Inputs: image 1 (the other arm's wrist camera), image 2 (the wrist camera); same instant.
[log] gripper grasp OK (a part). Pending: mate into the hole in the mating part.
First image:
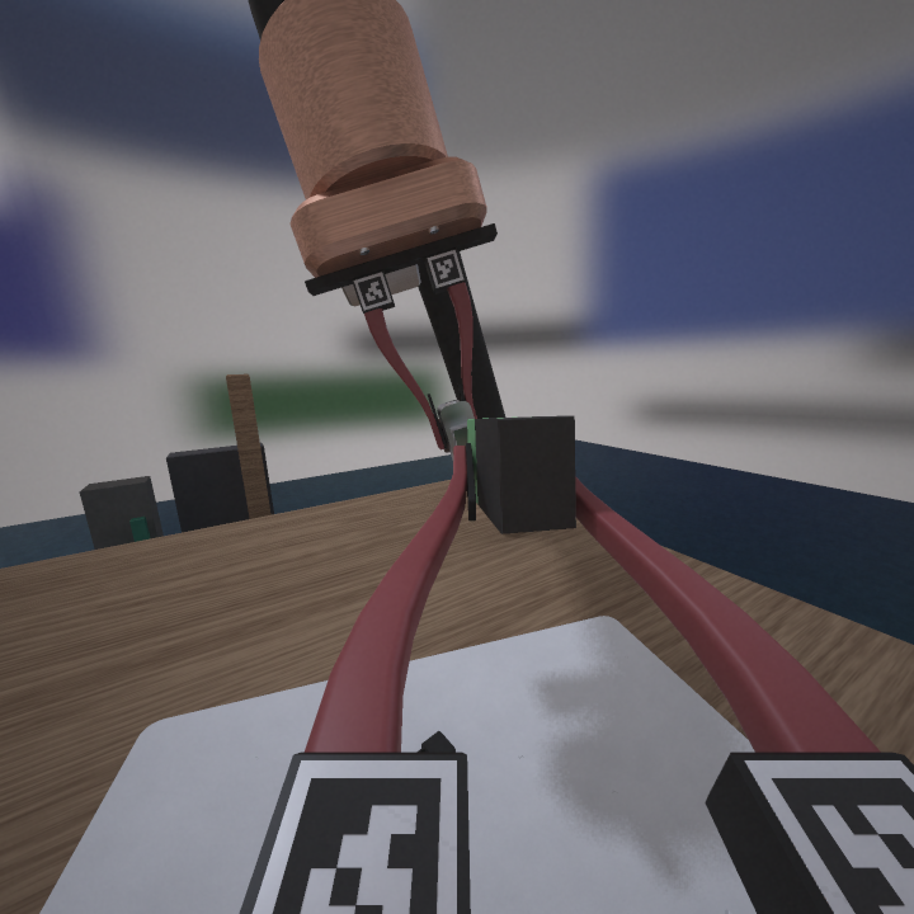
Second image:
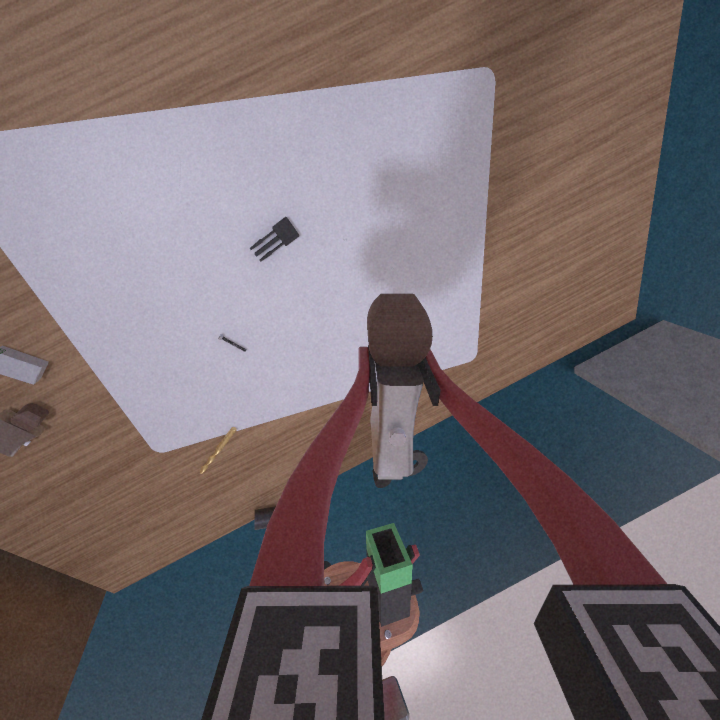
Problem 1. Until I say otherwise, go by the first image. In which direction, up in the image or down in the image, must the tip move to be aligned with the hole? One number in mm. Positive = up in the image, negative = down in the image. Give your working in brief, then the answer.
Tip at (468, 445), hole at (494, 456)
Gap along the axis ≈ 51.6 mm
Pushed straight in, it lands at (494, 456)
Its miss has a component of 0.6 px down in the image
Scale that way ≈ 3.27 px/mm
Offset = 0.6 / 3.27 = 0.2 mm
So: 0.2
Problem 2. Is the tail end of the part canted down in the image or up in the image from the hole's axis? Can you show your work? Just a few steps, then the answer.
Tip at (468, 445)
50 mm back along its center line: (457, 433)
If it were straight, that would be at (455, 439)
The difference has a component of 5.9 px up in the image
At about 1.78 px/mm, that's 5.9 / 1.78 = 3.3 mm
Its tail end leans asin(3.3 / 50) = 4° that way, so its tip points down in the image
So: Up
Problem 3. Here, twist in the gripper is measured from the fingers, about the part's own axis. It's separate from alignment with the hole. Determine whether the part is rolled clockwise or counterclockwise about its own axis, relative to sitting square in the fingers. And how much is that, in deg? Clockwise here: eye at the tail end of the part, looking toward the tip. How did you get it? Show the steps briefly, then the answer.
Across its tip, its midline runs from (458, 448) to (479, 442)
Square in the fingers, that would run from (458, 448) to (479, 442)
So it's rolled about 0°
So: 0 degrees
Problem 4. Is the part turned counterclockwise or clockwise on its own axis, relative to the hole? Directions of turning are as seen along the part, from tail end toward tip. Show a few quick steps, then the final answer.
Across its tip, its midline runs from (458, 448) to (479, 442)
Matched to the hole, that would run from (458, 446) to (479, 445)
So it's rolled about 16° clockwise
So: Clockwise
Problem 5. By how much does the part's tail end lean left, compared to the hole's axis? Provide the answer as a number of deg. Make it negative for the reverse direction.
-1
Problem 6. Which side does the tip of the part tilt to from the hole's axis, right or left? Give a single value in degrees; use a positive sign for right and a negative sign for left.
-1
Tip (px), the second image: (388, 464)
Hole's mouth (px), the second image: (387, 546)
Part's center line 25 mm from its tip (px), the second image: (391, 416)
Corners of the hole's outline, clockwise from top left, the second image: (371, 533), (391, 528), (405, 561), (383, 568)
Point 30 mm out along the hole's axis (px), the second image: (387, 501)
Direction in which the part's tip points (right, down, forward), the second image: [-0.01, 0.90, 0.44]
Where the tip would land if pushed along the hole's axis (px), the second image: (387, 546)
